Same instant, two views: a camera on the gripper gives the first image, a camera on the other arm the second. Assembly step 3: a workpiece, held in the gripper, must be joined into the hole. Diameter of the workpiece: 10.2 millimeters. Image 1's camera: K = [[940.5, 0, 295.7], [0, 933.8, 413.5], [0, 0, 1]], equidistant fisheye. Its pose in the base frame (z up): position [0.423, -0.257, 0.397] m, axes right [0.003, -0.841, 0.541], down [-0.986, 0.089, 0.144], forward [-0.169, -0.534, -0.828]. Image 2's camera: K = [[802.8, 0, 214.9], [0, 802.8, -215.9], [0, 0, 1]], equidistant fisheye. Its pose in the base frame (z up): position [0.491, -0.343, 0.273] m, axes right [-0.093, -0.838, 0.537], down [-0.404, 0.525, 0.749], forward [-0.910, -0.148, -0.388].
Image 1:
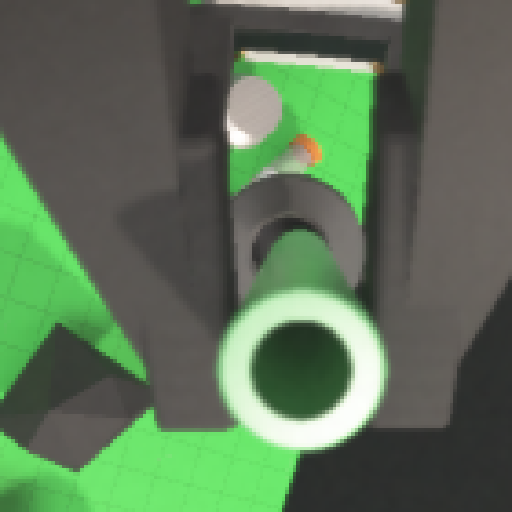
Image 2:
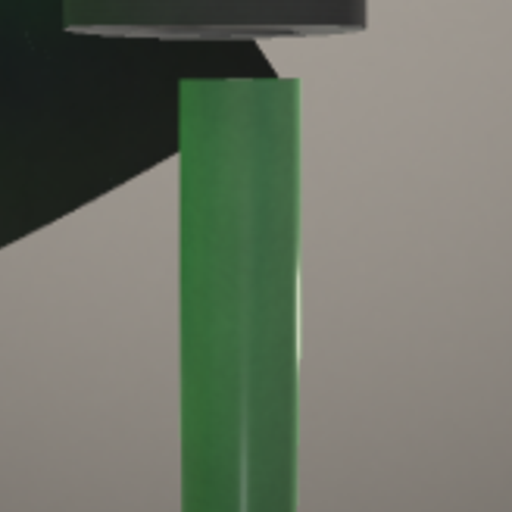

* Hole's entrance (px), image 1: (288, 252)
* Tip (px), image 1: (300, 261)
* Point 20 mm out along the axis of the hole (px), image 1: (286, 260)
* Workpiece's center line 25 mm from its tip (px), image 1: (300, 273)
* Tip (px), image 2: (240, 79)
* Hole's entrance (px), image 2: (215, 33)
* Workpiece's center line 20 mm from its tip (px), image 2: (240, 304)
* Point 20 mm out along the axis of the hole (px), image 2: (215, 265)
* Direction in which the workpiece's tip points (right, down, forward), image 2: [0.00, -0.94, 0.35]
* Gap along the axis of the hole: 3.9 mm
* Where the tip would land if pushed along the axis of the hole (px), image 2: (239, 33)
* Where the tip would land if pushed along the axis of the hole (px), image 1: (300, 259)

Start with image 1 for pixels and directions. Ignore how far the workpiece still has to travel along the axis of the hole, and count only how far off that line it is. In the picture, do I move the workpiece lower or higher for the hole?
Move it higher in the picture.

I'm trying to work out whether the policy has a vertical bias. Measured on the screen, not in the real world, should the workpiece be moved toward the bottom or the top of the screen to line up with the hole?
Top

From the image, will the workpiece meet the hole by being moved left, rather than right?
Yes

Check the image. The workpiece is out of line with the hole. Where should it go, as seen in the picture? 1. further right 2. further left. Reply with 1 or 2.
2
